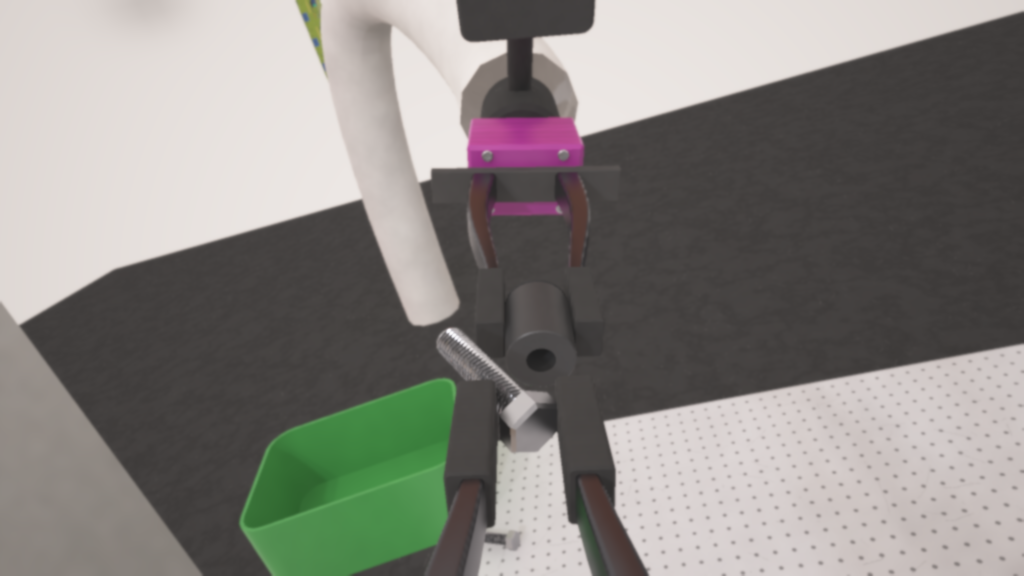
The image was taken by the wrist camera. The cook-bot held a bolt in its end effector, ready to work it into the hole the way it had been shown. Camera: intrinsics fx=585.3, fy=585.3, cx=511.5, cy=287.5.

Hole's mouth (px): (541, 360)
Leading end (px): (449, 340)
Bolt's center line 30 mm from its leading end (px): (512, 404)
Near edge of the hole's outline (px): (541, 348)
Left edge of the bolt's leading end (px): (436, 344)
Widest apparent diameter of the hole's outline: 30 px
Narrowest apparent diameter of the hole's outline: 23 px
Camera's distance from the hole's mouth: 16.1 cm
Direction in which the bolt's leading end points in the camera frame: [-0.55, -0.41, 0.73]
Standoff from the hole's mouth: 2 mm
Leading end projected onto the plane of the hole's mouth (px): (450, 335)
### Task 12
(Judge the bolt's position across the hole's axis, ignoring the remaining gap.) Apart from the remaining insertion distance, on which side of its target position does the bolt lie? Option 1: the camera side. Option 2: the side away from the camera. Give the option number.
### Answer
1
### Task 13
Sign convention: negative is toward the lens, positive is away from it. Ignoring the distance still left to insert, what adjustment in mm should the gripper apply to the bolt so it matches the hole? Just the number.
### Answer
8
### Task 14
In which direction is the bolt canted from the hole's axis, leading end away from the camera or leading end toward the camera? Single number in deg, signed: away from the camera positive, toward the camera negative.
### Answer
3
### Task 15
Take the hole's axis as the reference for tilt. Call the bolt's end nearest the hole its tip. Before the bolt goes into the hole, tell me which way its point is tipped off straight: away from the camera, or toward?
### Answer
Away
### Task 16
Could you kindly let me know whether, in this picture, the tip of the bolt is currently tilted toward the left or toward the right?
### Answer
The tip is tilted toward the left.
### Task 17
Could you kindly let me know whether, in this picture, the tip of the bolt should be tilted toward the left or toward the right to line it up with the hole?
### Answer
The tip should be tilted toward the right.
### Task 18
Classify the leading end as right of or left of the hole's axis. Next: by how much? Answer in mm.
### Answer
Left, 25 mm
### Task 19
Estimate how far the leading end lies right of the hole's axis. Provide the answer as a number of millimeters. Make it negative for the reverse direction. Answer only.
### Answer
-25
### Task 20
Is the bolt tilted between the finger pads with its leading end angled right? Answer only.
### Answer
No
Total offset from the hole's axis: 26 mm
